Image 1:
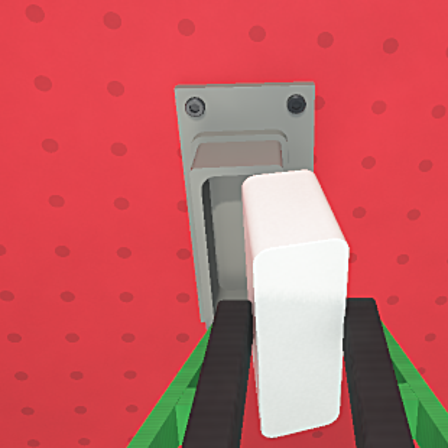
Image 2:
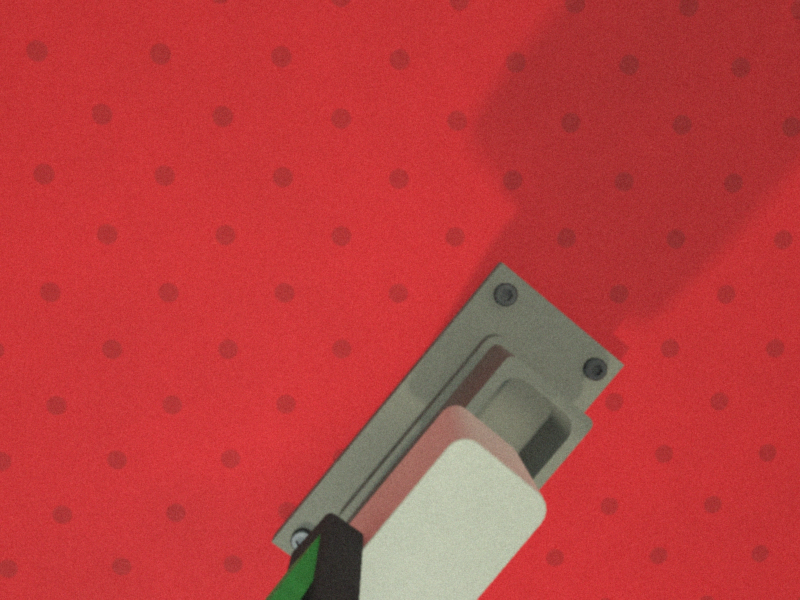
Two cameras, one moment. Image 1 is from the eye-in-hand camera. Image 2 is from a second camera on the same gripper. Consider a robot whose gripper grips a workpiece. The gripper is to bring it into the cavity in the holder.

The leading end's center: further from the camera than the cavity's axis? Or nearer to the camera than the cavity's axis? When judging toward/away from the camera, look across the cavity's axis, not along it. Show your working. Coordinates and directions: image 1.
Image 1: leading end at (281, 261), cavity at (241, 255)
Image 2: leading end at (403, 530), cavity at (467, 491)
Let g be the gap along the axis, d the offset away from image 1's camera, and s the offset to the right in image 1
s ≈ 10.3 mm
In image 1 it looks 1.2 mm out along the axis: 0.66 g + 0.75 d - 0.05 s = 1.2
In image 2 it looks 2.4 mm out along the axis: 0.44 g - 0.42 d - 0.79 s = 2.4
Solving: g = 14.2 mm, d = -10.2 mm
=> Nearer

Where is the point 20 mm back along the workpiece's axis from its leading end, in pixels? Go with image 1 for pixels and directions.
(297, 331)

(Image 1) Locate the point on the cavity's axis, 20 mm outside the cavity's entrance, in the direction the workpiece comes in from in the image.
(238, 314)

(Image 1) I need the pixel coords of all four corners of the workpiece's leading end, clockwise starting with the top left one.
(240, 176), (316, 167), (313, 329), (250, 341)

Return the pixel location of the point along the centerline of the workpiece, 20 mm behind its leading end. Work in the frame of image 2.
(398, 587)

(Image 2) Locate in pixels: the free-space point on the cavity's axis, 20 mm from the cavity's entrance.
(486, 540)

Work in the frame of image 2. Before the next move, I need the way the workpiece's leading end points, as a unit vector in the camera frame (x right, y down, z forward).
[0.04, -0.01, 1.00]

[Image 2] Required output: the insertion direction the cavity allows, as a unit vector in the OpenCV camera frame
[-0.05, -0.10, 0.99]

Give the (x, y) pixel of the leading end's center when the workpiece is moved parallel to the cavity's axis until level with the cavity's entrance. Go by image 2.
(399, 496)

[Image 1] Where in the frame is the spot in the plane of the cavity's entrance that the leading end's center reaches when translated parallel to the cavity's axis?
(279, 224)
